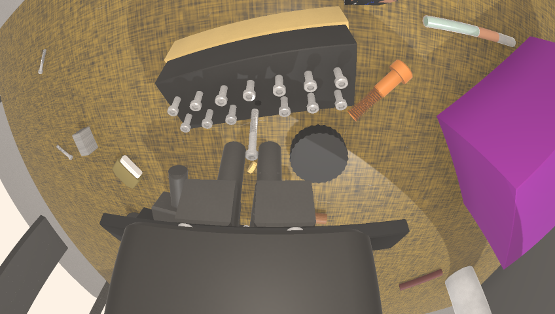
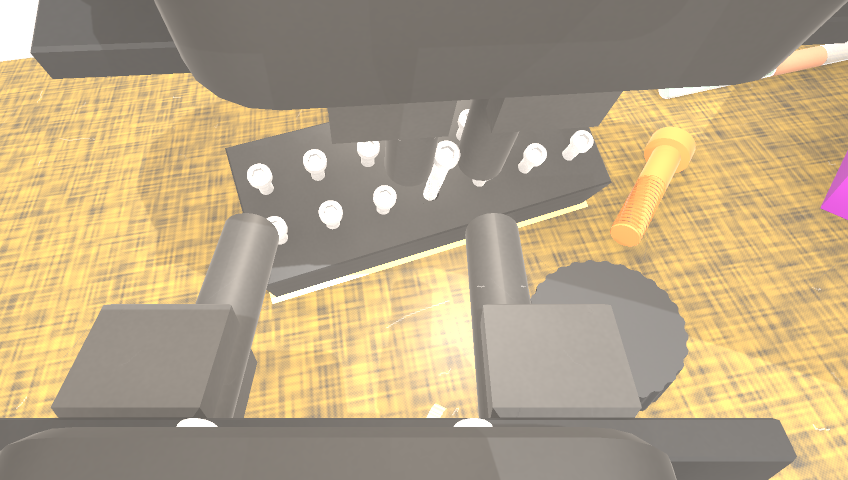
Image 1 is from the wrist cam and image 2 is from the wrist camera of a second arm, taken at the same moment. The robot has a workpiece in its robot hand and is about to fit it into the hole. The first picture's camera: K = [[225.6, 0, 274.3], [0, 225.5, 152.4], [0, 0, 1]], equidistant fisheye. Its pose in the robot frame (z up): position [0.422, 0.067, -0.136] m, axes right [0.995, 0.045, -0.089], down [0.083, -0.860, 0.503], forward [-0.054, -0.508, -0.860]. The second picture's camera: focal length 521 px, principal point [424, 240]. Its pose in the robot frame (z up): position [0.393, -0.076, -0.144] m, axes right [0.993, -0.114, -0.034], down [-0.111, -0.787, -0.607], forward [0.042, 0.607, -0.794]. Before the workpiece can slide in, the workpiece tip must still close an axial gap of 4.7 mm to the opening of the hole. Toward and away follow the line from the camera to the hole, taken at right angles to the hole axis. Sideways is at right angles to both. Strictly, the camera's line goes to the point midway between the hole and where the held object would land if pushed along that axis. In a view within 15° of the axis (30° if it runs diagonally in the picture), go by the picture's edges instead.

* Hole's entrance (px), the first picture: [257, 103]
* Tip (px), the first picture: [255, 110]
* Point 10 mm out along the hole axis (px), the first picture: [257, 115]
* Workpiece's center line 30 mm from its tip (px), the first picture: [251, 156]
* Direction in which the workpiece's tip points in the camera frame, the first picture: [0.00, -0.83, 0.56]
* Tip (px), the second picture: [429, 194]
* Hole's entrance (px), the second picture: [432, 193]
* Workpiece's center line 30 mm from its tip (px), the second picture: [446, 154]
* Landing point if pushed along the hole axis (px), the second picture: [427, 199]
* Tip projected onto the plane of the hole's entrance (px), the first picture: [255, 105]
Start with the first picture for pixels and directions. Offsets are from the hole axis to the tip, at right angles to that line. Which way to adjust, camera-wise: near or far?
Near.
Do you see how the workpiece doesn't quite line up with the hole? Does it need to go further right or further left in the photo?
It needs to go further right.
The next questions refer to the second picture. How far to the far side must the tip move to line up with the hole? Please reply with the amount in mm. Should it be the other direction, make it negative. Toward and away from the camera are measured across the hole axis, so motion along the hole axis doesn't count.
+2
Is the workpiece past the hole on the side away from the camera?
No
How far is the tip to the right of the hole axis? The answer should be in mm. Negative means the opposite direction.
-1
